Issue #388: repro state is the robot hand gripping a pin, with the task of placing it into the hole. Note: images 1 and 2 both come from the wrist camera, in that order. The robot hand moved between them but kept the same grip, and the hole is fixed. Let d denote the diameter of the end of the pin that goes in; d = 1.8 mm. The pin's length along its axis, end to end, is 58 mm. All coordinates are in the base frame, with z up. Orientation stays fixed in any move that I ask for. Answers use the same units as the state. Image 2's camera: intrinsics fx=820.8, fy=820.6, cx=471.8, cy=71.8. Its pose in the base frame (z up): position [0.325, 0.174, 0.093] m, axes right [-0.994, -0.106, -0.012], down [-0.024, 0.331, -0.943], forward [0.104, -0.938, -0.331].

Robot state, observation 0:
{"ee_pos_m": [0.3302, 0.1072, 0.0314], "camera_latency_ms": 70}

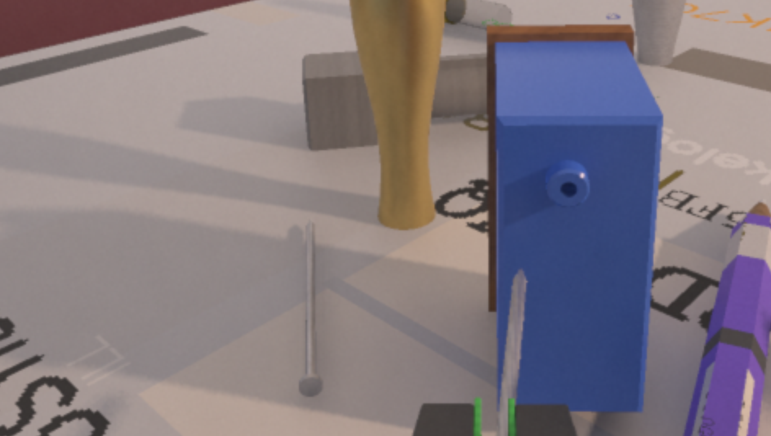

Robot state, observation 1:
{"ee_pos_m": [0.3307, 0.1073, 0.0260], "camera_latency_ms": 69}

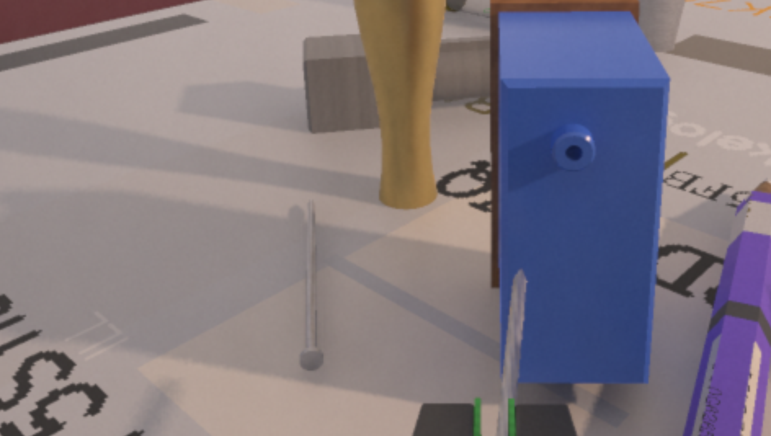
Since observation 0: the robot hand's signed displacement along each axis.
[0.0005, 0.0001, -0.0054]
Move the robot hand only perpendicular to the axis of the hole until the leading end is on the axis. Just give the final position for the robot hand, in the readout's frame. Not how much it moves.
[0.3238, 0.1067, 0.0430]
